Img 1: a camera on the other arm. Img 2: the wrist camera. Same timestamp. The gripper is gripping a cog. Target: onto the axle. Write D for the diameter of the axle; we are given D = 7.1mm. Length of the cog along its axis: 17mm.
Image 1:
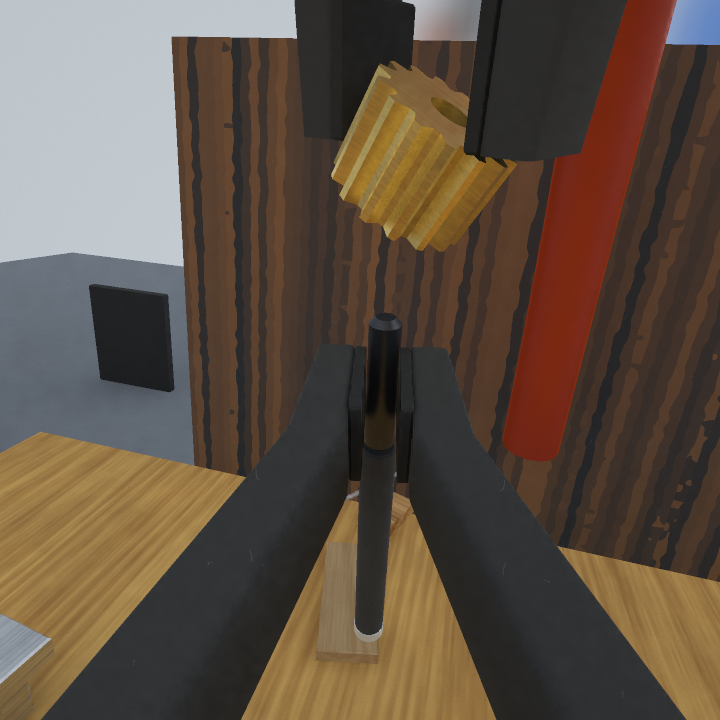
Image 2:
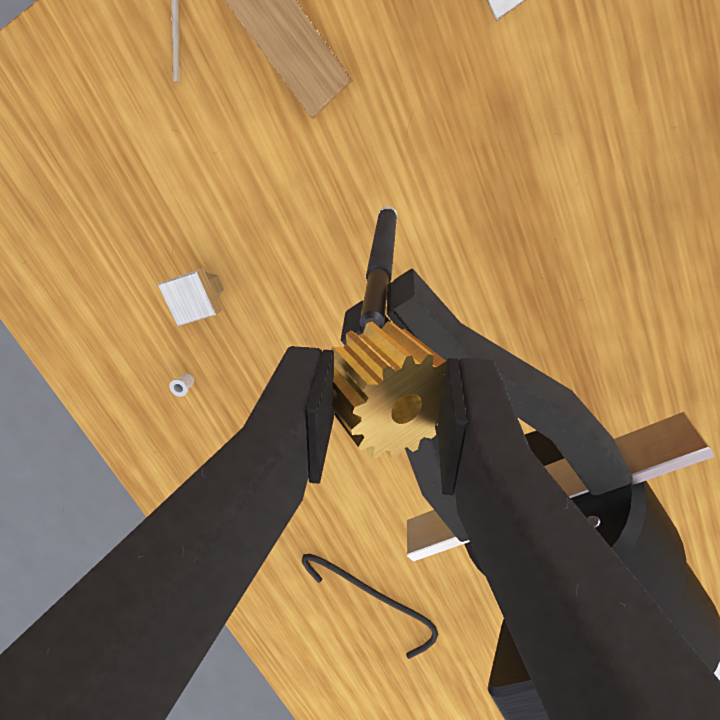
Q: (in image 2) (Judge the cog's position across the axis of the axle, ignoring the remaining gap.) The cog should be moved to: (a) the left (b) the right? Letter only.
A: a
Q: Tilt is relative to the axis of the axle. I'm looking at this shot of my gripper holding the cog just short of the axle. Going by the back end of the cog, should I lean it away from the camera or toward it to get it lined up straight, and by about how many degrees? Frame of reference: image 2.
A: Away from the camera, 6.0°
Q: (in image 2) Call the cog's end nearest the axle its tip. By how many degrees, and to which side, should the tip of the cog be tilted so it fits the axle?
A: 31.2° to the right
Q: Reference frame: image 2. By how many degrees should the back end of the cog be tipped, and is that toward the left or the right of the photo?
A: 31.2°, toward the left.
